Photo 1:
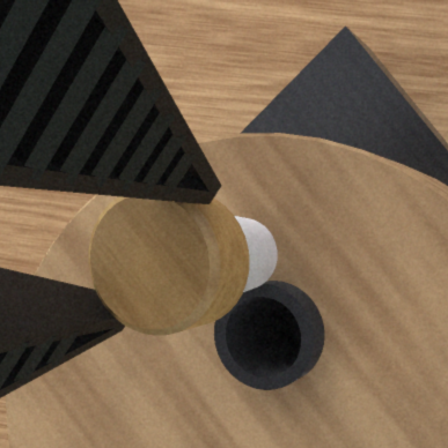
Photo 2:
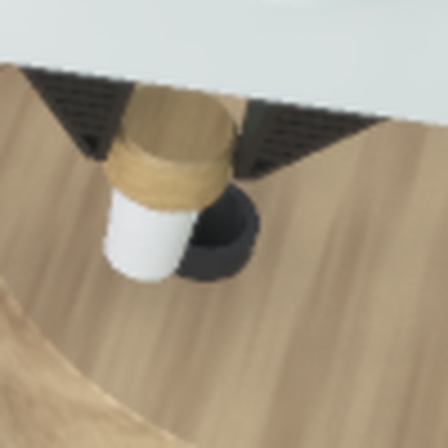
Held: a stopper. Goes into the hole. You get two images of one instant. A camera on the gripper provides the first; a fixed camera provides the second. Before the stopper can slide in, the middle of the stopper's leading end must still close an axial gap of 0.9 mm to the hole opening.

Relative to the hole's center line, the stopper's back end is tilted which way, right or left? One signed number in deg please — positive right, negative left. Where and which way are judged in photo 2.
-0.9
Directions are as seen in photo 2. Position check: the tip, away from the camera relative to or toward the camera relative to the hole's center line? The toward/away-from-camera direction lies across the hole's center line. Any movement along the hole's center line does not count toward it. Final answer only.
toward
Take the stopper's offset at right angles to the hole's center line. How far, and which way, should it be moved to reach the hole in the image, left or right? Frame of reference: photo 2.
8 mm right
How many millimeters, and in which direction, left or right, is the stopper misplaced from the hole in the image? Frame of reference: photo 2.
8 mm, left
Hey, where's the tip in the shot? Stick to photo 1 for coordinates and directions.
(244, 253)
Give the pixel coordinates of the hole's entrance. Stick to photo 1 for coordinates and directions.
(262, 337)
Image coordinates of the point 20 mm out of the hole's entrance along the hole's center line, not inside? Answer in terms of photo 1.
(206, 359)
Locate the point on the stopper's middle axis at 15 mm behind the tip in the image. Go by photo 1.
(201, 257)
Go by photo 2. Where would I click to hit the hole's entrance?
(203, 214)
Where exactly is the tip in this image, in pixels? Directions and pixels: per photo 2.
(142, 251)
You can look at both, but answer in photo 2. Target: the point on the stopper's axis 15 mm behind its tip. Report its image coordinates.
(159, 187)
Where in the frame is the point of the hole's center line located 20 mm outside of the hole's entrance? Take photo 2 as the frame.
(229, 129)
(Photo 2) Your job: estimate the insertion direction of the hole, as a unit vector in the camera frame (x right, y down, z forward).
[-0.15, 0.71, 0.69]
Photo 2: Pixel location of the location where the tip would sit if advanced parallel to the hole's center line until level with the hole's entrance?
(141, 255)
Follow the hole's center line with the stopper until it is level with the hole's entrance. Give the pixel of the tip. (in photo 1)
(246, 253)
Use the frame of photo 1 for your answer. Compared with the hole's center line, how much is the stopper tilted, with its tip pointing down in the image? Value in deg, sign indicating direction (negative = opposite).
0.1
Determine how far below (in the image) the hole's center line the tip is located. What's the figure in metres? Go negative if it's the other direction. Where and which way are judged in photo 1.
-0.015
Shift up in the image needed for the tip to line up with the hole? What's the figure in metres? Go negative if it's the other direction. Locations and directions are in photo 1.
-0.015
